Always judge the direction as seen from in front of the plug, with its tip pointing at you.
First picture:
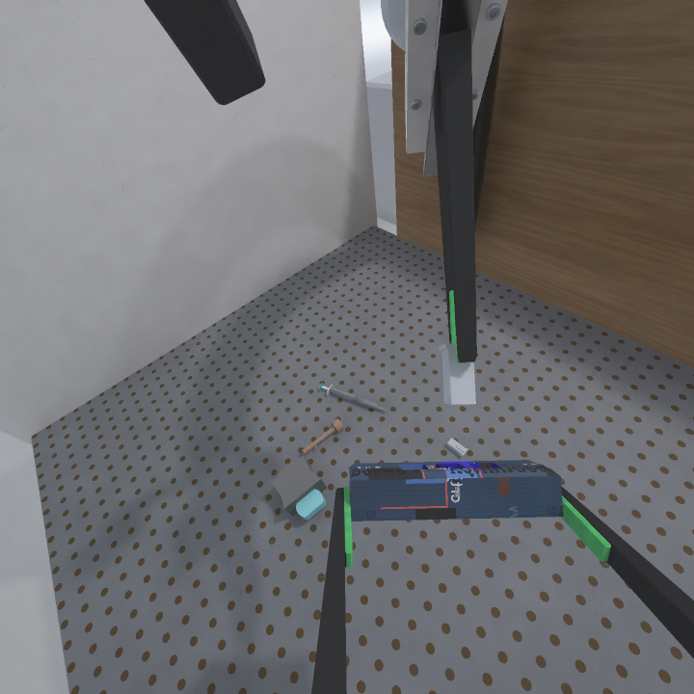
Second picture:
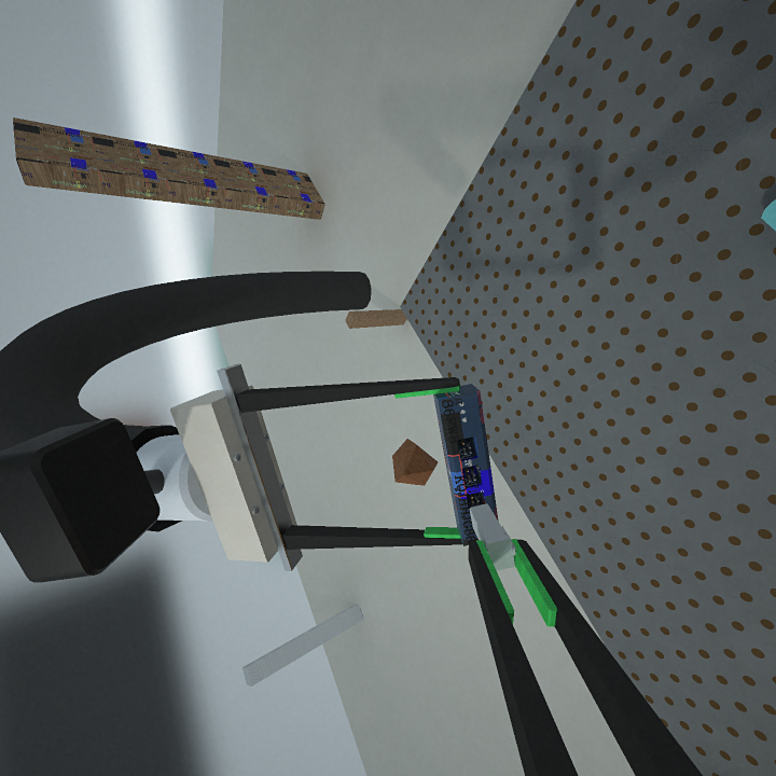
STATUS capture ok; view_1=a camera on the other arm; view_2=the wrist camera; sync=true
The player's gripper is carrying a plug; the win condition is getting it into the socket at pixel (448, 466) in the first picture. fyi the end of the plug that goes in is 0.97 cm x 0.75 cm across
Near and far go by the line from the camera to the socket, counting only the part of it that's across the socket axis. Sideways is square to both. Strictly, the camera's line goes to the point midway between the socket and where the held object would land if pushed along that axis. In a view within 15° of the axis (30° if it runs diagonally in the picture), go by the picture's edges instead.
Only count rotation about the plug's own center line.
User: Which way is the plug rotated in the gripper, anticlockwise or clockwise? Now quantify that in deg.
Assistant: 11.9° clockwise
